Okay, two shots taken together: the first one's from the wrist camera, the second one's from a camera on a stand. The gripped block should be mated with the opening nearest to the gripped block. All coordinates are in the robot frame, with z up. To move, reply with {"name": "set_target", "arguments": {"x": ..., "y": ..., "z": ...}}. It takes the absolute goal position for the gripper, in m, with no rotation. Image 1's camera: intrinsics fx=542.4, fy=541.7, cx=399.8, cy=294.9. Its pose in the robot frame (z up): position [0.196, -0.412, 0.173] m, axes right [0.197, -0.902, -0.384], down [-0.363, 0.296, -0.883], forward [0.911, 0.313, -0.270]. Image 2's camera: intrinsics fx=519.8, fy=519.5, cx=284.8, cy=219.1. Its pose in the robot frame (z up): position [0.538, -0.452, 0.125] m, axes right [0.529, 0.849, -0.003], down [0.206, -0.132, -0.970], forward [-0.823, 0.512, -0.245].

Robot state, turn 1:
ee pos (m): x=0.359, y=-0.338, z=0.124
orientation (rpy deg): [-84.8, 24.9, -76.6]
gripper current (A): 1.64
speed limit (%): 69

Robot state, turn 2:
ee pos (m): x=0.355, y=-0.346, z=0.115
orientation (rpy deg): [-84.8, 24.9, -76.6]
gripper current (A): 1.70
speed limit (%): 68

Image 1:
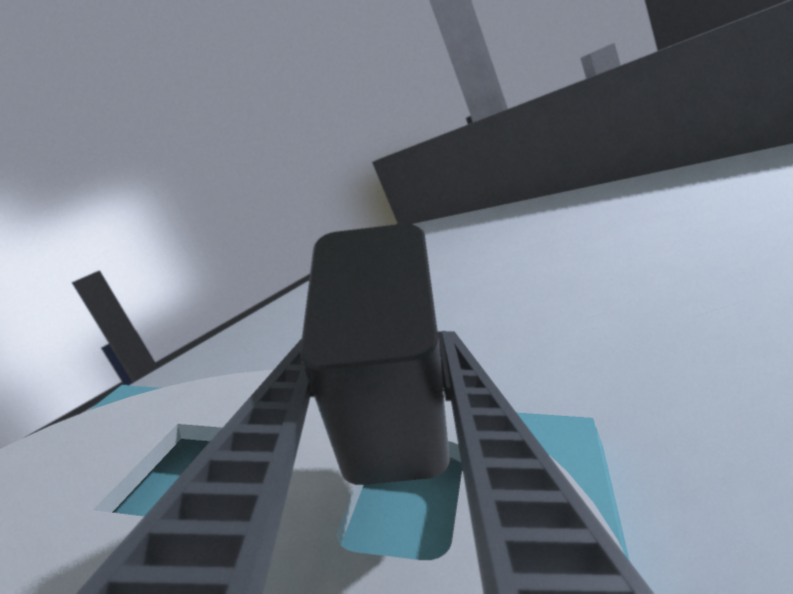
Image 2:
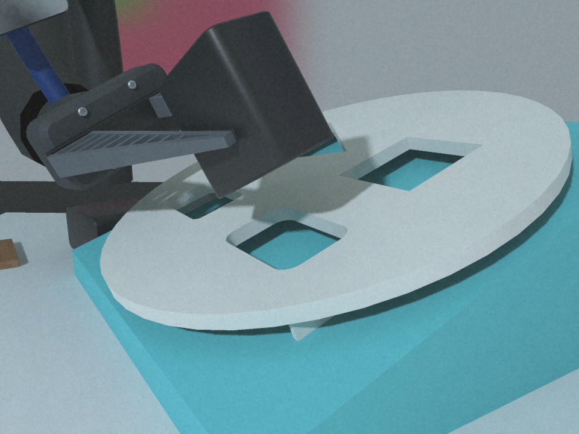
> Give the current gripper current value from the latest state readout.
1.70 A
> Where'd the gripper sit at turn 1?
x=0.359, y=-0.338, z=0.124
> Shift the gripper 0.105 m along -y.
{"name": "set_target", "arguments": {"x": 0.355, "y": -0.451, "z": 0.115}}
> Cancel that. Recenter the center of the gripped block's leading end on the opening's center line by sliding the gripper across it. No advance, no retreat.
{"name": "set_target", "arguments": {"x": 0.351, "y": -0.350, "z": 0.114}}
